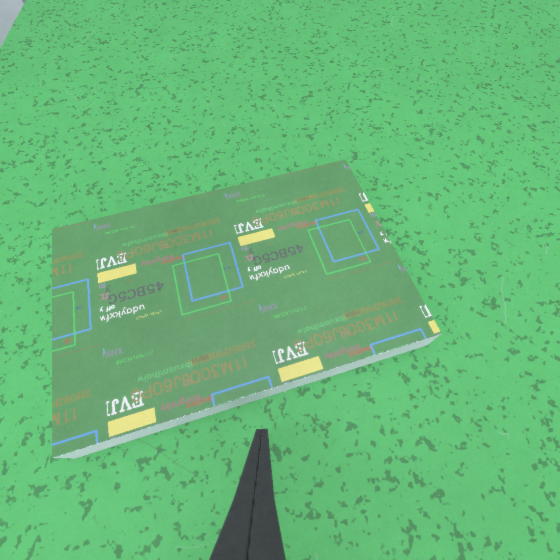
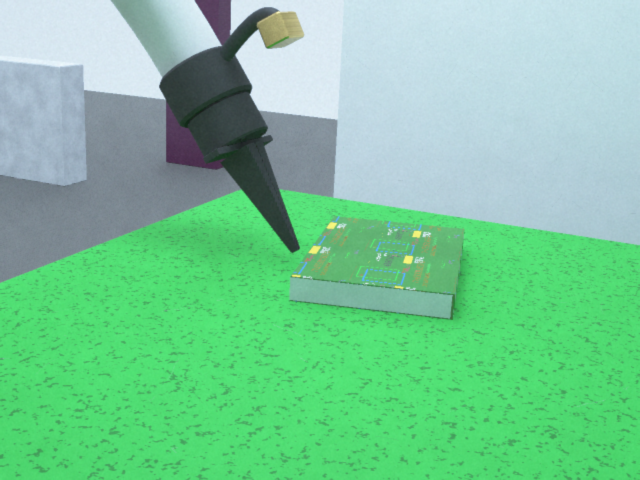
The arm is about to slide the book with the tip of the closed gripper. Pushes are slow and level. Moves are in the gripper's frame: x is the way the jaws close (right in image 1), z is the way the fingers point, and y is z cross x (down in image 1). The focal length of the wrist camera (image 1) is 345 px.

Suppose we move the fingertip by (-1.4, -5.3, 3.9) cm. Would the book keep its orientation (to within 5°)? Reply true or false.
true

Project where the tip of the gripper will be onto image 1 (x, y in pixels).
(238, 308)

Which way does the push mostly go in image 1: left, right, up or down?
up

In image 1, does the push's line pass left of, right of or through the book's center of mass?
Through it
